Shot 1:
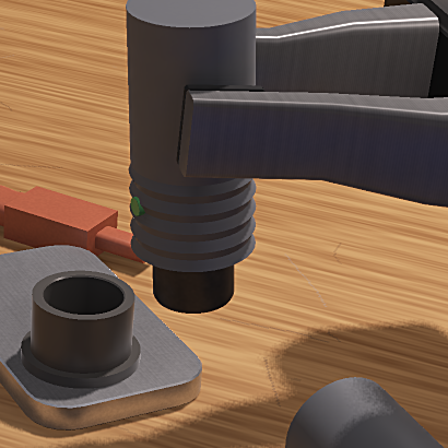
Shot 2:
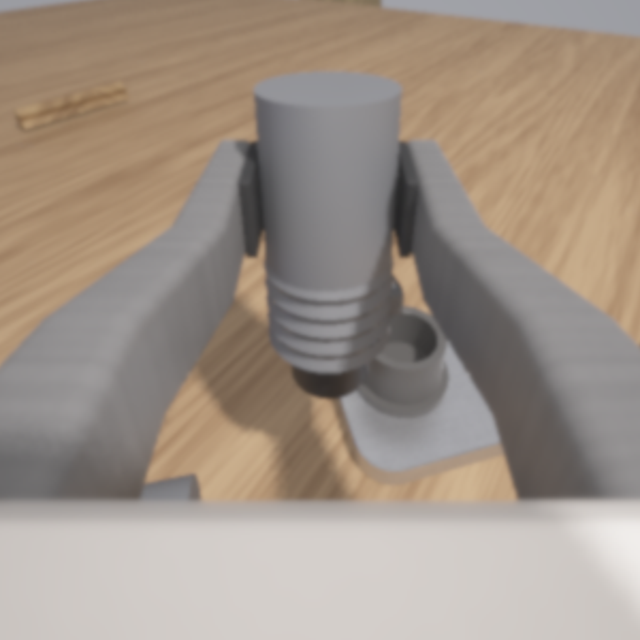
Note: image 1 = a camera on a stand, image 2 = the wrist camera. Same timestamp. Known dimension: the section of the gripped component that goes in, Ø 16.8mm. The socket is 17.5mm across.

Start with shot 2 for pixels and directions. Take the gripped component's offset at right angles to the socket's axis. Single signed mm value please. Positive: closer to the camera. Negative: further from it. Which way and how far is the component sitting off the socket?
21

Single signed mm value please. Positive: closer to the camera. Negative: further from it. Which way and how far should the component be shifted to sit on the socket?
-21

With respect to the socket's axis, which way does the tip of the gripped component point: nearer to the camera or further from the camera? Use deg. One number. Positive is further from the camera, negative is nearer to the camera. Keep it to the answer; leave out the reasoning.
-5
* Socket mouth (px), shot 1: x=83, y=294
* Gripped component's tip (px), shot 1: x=193, y=294
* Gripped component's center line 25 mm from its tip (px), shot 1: x=192, y=185
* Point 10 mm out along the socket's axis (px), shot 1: x=85, y=253
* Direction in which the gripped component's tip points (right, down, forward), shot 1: [-0.01, 0.89, 0.46]
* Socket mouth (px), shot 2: x=404, y=335
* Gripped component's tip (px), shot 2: x=329, y=369
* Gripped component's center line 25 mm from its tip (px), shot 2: x=328, y=275
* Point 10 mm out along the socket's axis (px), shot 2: x=406, y=306
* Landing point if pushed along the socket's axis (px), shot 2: x=329, y=398
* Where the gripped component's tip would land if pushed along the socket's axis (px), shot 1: x=190, y=334

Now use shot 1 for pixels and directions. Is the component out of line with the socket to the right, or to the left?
right

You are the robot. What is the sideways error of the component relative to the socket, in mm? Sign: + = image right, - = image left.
+23 mm

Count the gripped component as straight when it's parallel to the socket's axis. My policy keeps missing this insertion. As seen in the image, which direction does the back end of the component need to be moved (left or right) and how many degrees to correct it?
Right, 5 degrees

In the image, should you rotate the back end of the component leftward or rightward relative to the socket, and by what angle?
Rightward, 5°
